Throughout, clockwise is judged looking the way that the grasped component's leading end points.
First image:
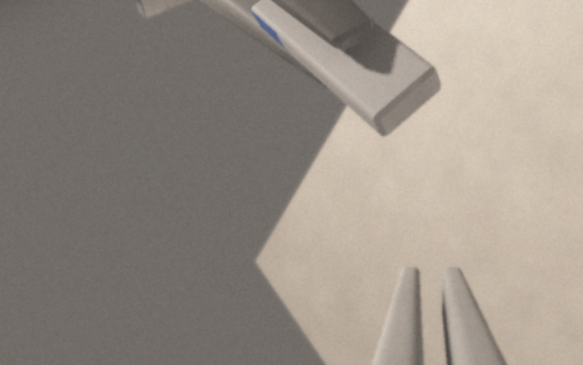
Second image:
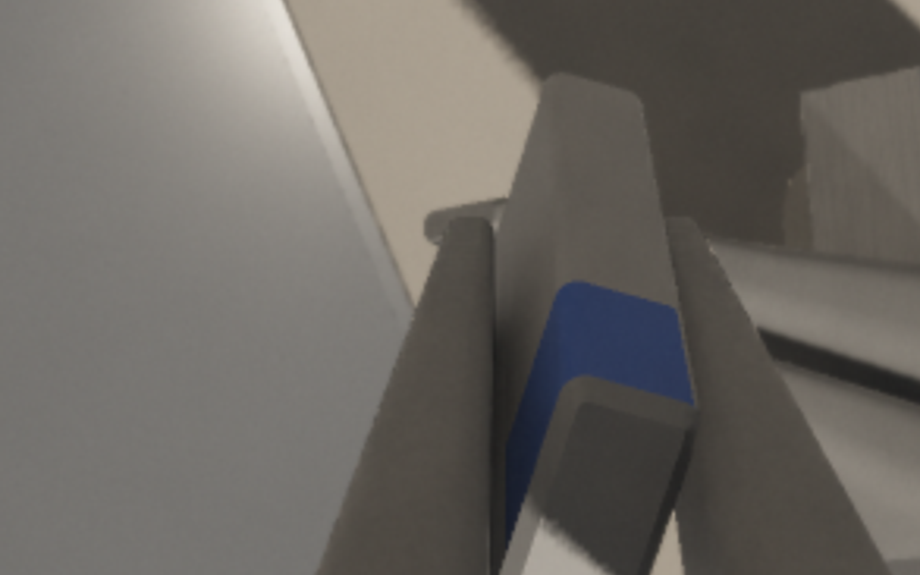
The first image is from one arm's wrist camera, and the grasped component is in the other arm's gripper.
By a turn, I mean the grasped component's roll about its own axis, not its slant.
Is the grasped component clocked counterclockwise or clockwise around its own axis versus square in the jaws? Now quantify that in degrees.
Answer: 17 degrees clockwise
